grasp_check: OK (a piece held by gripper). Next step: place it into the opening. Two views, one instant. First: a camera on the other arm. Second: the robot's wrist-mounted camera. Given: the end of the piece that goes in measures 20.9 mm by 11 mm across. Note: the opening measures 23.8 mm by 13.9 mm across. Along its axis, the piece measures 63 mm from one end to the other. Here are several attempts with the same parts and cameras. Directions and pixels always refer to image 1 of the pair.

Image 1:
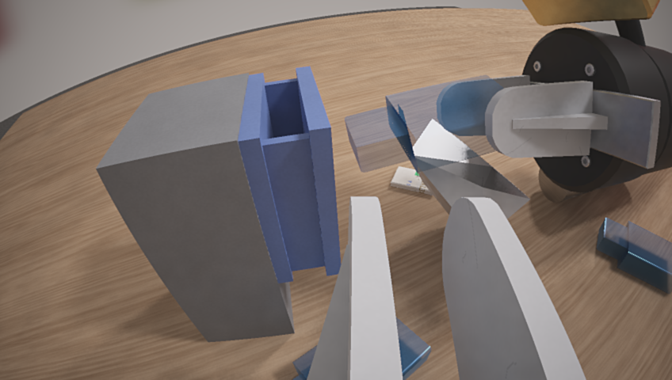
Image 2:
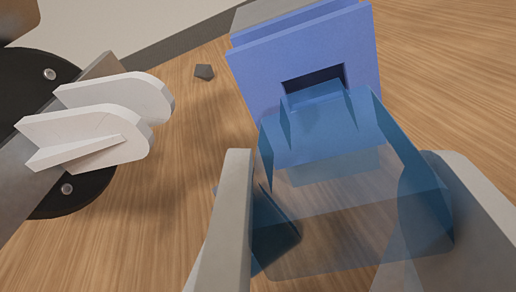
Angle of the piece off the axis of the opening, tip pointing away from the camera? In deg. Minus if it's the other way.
5

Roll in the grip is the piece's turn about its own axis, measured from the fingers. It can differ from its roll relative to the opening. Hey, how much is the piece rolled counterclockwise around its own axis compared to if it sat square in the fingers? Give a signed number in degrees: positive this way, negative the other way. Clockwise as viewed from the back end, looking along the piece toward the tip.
21

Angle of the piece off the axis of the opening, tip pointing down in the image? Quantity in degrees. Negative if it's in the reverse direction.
7

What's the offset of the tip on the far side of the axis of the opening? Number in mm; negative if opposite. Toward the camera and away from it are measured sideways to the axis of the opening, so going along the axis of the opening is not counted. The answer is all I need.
-3
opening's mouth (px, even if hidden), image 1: (323,149)
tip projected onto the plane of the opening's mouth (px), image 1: (323,147)
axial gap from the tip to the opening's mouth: 10 mm

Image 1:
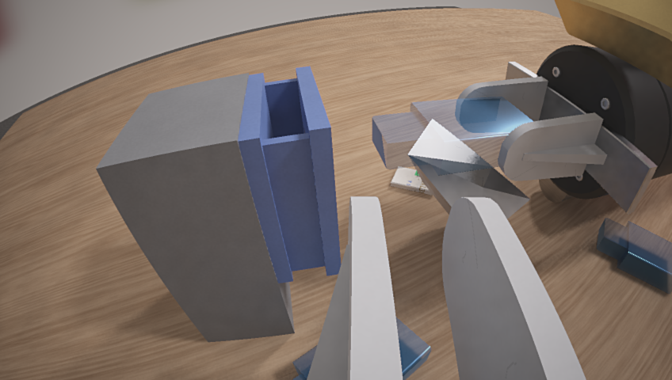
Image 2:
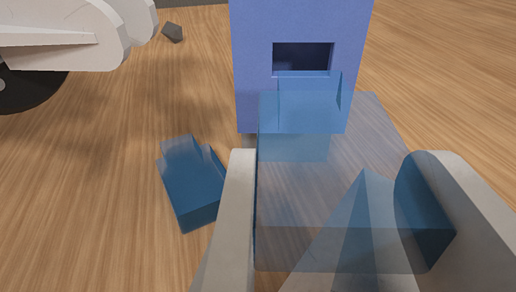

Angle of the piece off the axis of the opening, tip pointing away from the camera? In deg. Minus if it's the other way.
0

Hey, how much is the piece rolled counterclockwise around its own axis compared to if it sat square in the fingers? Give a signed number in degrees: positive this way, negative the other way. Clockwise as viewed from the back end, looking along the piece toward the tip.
0

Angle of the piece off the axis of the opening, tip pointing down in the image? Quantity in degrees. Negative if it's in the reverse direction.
0

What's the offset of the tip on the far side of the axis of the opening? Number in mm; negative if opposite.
0
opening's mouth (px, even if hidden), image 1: (323,149)
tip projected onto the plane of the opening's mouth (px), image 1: (323,149)
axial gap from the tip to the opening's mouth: 21 mm

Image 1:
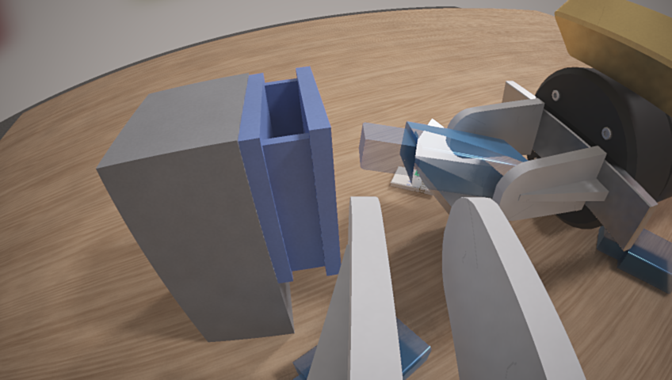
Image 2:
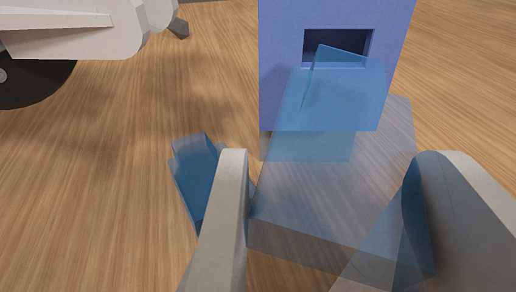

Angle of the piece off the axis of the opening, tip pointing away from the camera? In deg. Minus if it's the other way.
6

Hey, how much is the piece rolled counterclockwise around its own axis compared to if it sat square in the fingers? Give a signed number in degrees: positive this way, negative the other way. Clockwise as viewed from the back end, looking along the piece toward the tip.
-10

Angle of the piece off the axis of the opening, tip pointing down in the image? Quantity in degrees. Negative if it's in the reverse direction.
-15

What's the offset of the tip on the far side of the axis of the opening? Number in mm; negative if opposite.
0
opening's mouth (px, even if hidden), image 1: (323,149)
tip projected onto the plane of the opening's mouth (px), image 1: (323,149)
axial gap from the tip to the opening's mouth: 14 mm

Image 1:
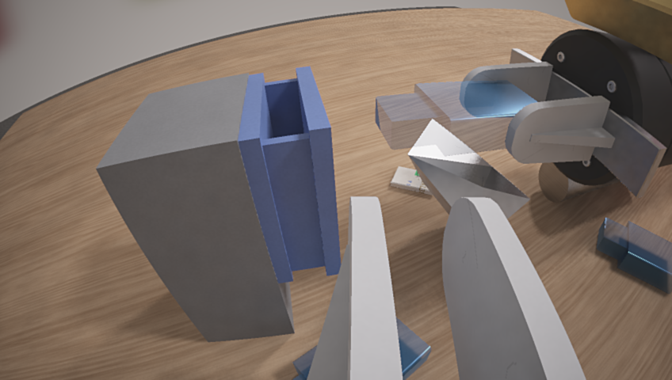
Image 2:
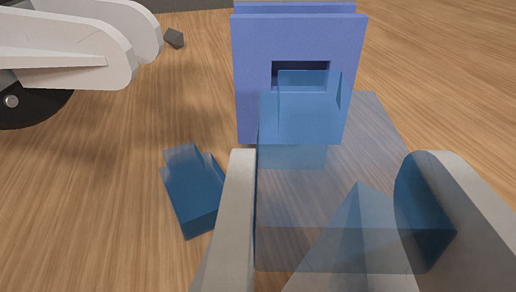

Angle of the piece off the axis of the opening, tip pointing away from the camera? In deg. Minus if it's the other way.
0

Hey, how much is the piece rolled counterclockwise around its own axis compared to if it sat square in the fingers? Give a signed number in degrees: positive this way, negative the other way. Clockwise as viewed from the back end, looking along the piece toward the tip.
0

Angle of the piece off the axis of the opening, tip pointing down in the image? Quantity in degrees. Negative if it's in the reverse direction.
0

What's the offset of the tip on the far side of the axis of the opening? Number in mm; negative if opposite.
-4
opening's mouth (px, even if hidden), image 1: (323,149)
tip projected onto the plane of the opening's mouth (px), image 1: (321,129)
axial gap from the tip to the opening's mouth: 22 mm
